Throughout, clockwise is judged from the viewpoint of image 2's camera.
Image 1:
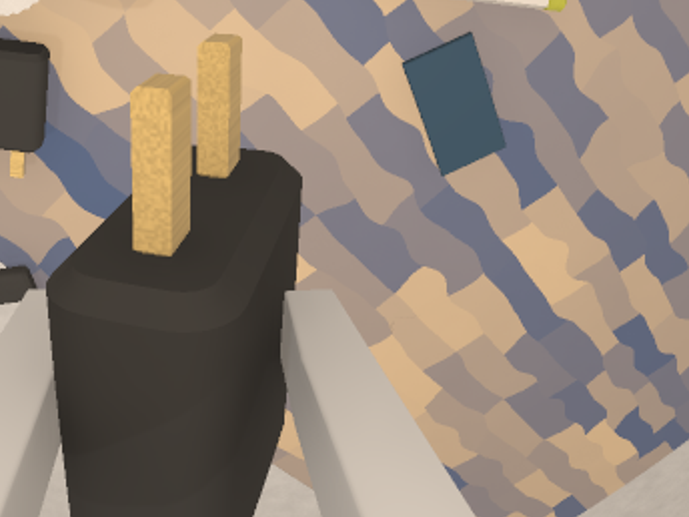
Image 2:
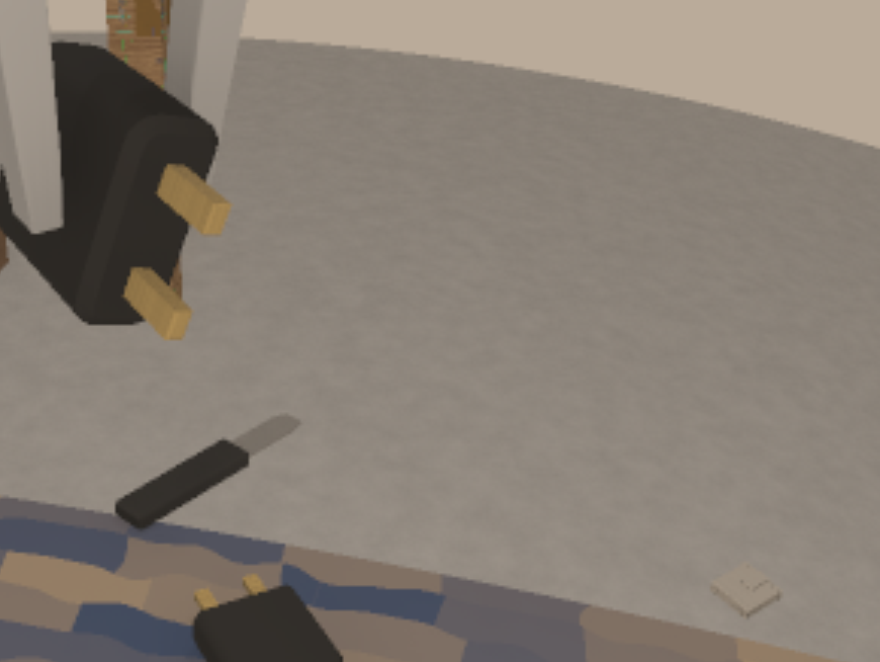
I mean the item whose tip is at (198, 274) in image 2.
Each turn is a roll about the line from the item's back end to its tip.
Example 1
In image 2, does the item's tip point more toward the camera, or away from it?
toward
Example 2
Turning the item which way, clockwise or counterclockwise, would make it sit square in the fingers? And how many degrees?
counterclockwise, 18 deg
